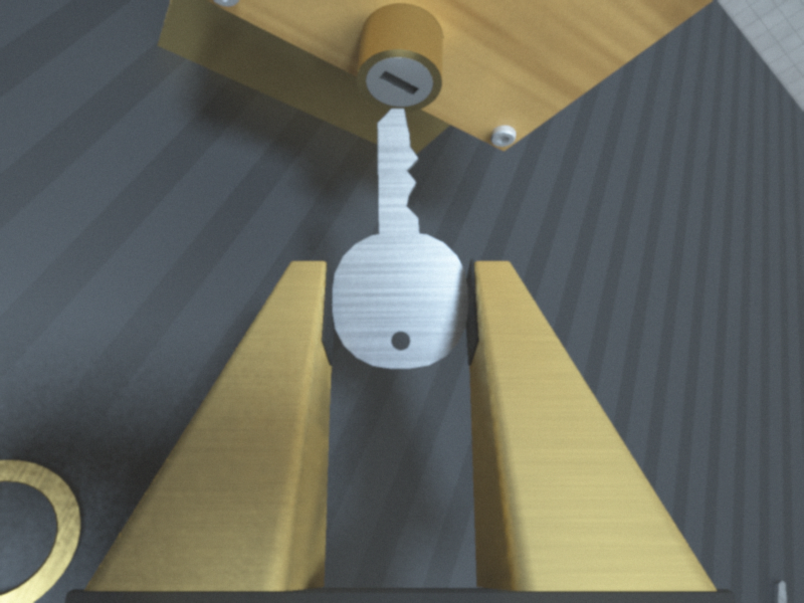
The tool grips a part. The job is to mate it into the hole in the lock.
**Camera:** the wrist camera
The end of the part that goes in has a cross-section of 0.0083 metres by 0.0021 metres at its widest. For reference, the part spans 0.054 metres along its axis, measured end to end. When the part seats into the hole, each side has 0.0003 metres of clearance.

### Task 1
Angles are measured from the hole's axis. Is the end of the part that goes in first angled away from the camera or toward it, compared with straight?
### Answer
toward
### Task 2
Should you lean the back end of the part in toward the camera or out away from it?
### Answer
toward
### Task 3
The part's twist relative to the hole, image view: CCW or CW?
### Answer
CCW
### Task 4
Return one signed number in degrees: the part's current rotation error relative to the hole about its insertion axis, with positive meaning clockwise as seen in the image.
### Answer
-34
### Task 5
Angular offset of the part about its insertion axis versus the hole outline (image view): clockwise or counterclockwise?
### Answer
counterclockwise
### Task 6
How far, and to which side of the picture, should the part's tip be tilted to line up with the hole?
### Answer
4° to the right
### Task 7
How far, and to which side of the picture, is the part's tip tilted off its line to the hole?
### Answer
4° to the left
